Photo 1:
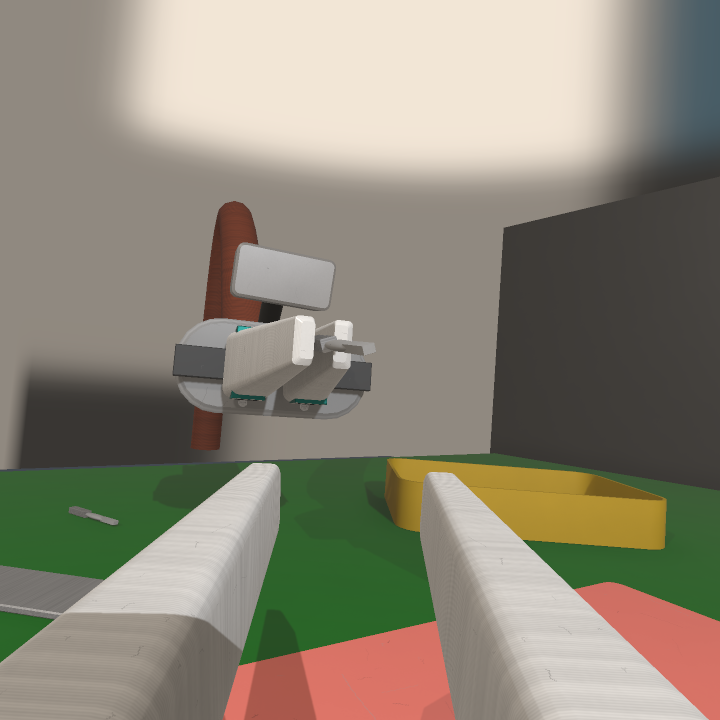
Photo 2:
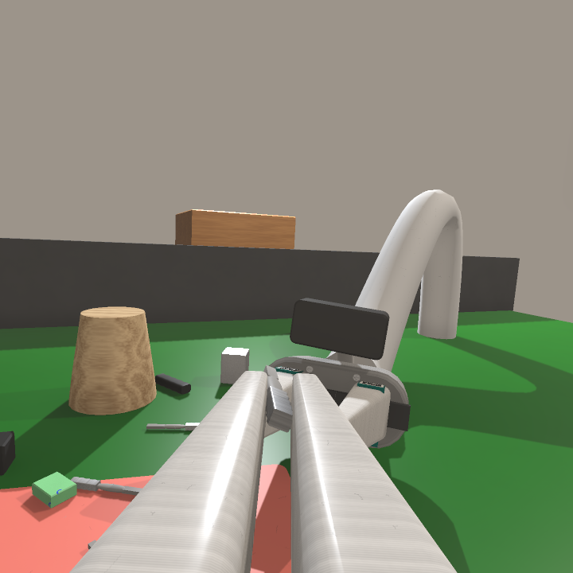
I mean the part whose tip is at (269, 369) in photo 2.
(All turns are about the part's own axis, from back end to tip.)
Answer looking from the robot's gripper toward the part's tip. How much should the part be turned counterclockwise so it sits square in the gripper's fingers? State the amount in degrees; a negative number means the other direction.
20.2

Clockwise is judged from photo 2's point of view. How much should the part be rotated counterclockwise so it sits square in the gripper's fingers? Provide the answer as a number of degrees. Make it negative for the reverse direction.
20.2

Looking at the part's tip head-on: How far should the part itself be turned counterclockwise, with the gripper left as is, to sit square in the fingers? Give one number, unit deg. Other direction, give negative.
-20.2
